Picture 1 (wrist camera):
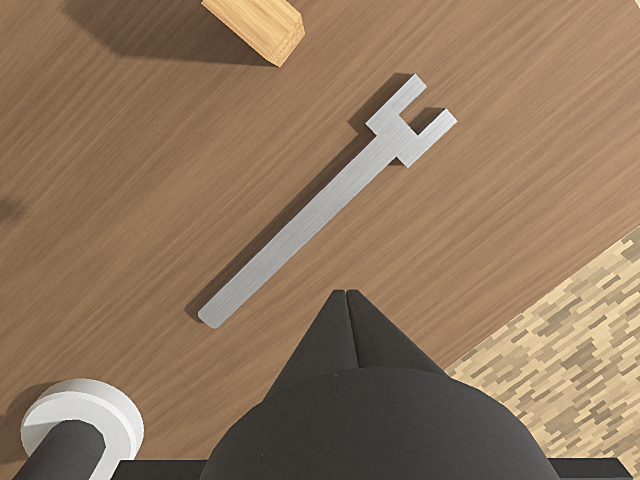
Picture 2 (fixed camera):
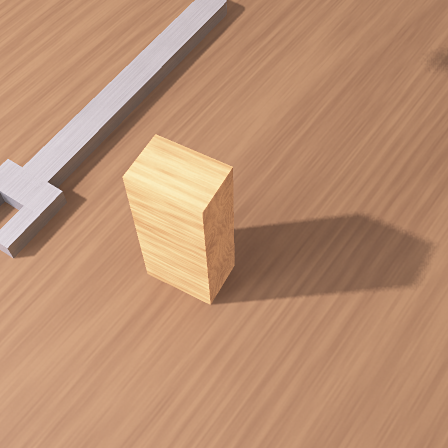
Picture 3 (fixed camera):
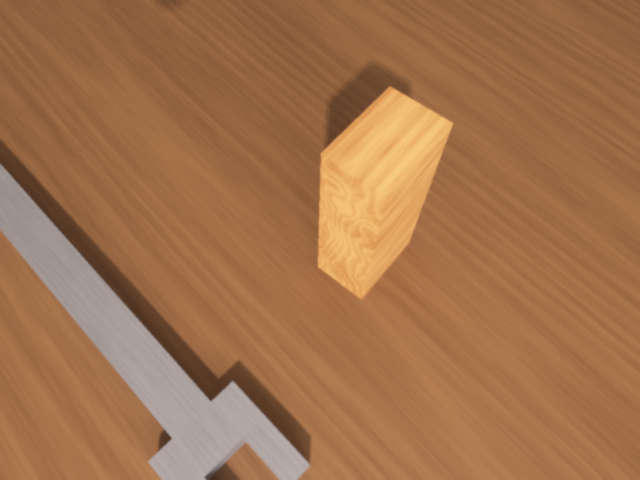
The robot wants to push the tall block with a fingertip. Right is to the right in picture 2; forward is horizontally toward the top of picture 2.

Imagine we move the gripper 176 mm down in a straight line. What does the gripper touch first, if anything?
The wrench
